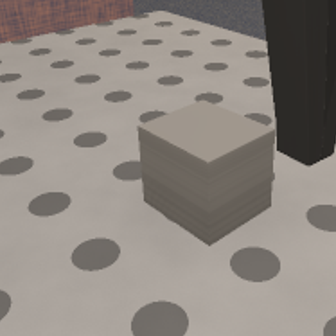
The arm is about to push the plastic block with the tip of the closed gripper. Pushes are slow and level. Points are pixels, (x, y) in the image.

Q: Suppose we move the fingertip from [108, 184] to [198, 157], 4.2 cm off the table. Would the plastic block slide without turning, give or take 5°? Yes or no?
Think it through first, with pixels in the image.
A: In the image, it goes mostly right.
The center of mass is at [205, 167]. Projected to the push's height, it's at [205, 141].
The push's line passes below the center of mass.
Pushing right, below the center of mass, turns it counterclockwise.
Answer: No
